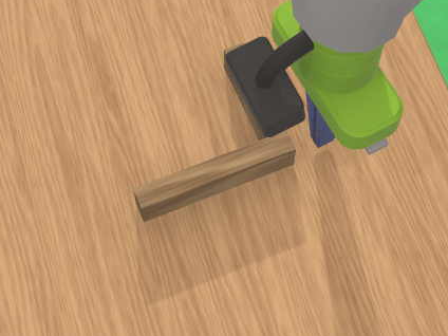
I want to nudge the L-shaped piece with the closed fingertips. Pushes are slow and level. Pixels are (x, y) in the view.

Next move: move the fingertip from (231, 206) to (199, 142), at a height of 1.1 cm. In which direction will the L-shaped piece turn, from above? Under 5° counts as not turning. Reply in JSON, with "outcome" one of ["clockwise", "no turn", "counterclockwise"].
{"outcome": "clockwise"}
